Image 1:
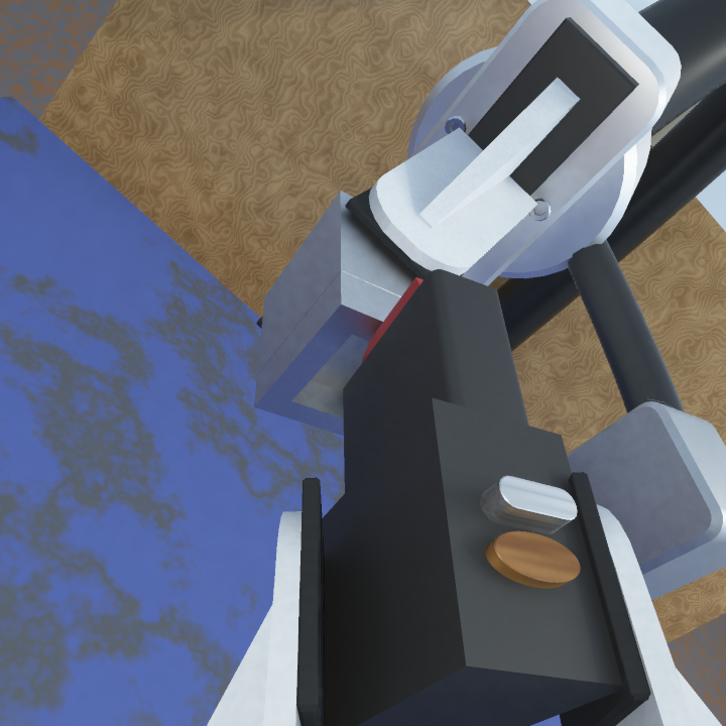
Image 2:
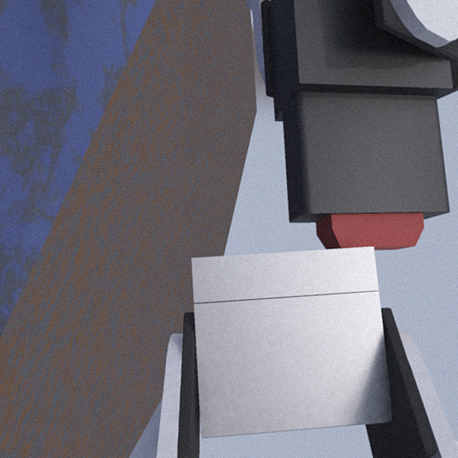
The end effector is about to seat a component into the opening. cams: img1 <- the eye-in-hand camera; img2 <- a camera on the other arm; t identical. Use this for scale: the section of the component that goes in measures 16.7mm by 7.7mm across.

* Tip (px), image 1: [411, 316]
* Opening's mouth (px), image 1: [347, 379]
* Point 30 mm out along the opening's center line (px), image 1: [350, 561]
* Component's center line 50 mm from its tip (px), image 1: [454, 699]
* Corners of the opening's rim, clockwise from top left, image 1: [352, 334], [408, 356], [343, 418], [291, 401]
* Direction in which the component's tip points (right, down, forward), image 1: [-0.04, -0.76, 0.65]
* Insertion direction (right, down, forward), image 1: [-0.02, -0.77, 0.63]
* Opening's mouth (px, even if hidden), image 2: [274, 257]
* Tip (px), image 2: [370, 249]
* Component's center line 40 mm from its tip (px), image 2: [351, 40]
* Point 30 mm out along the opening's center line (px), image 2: [260, 95]
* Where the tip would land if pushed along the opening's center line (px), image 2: [370, 250]
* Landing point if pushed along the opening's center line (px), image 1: [410, 314]
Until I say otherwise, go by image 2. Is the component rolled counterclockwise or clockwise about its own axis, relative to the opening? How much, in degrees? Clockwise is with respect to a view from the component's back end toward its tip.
Counterclockwise, 6°
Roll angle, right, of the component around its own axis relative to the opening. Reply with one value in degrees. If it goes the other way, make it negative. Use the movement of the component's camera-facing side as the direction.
6
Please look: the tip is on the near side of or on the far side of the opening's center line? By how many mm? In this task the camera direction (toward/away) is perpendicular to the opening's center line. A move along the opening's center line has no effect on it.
Far side, 5 mm
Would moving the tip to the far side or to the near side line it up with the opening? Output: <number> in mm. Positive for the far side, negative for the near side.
-5
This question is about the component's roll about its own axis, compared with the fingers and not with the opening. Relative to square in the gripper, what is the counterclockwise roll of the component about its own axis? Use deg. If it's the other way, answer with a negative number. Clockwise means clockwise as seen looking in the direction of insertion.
-25
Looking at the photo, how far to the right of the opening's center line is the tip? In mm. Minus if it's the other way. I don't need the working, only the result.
17
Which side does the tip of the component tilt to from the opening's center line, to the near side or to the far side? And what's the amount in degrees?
Near side, 1°
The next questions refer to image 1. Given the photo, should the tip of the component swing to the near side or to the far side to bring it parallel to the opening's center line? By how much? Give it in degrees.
Near side, 1°
